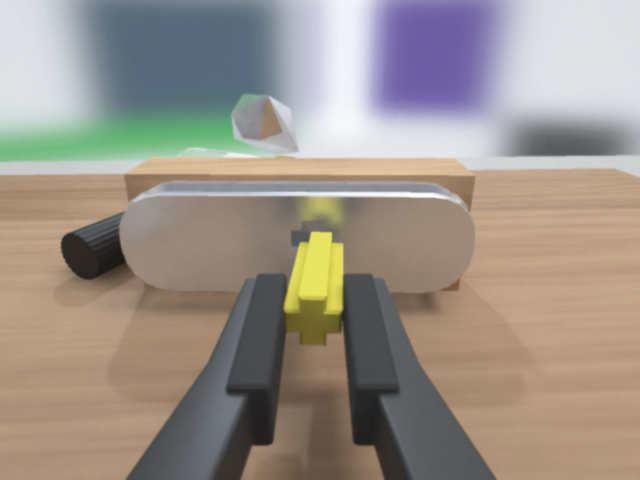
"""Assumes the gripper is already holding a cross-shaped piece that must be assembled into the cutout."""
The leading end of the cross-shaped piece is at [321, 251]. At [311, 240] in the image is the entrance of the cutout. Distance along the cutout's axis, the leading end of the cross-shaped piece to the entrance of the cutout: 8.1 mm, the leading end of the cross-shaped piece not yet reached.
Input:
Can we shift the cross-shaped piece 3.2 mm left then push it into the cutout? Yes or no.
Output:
No. Tilt the cross-shaped piece's rear end 2° right, pivoting on its tip. Then make that move, and push it straight in.
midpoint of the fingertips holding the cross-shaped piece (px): [314, 296]
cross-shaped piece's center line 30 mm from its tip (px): [314, 303]
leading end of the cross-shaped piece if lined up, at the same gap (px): [310, 251]
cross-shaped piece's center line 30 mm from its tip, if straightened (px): [320, 305]
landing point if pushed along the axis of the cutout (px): [322, 240]
